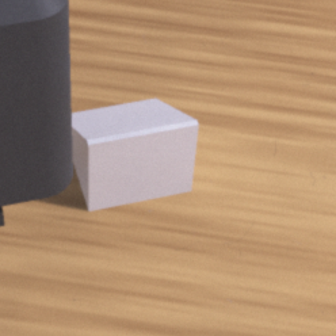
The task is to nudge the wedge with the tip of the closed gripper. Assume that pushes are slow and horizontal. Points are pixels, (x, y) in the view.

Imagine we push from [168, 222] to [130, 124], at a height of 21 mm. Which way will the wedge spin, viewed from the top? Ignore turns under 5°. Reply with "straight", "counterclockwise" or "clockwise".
straight
